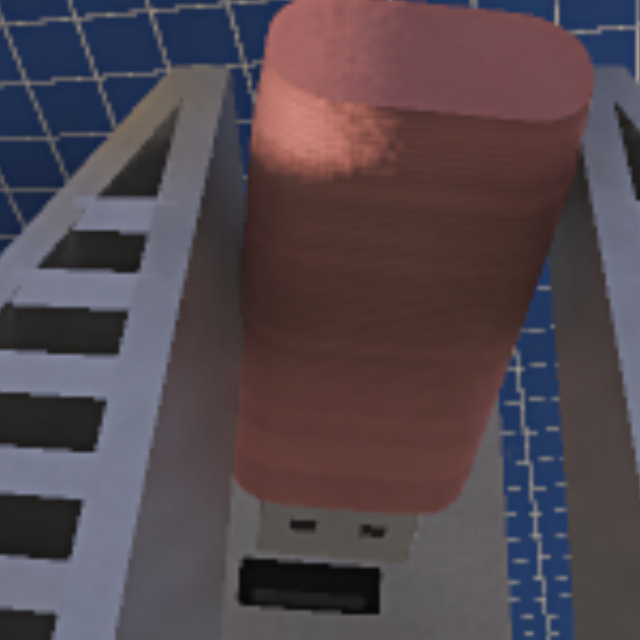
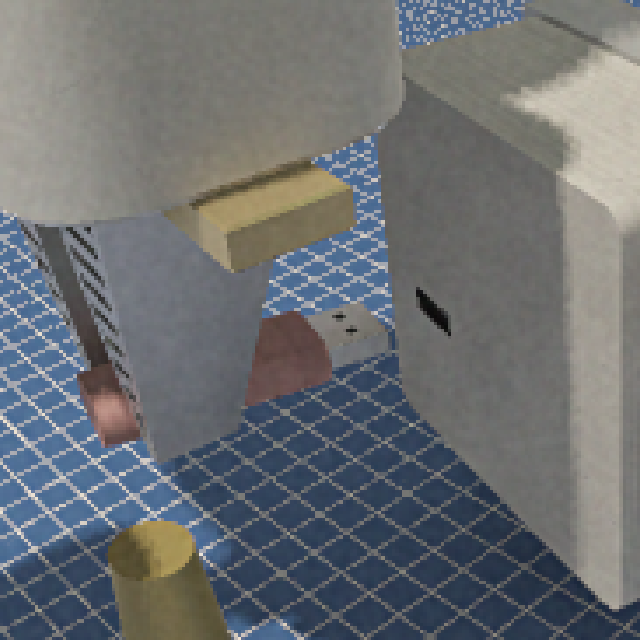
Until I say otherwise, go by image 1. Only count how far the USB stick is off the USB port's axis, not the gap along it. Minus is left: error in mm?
1 mm

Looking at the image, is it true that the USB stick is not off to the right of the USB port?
No

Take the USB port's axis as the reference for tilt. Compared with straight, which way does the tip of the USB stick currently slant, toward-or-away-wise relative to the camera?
Away from the camera
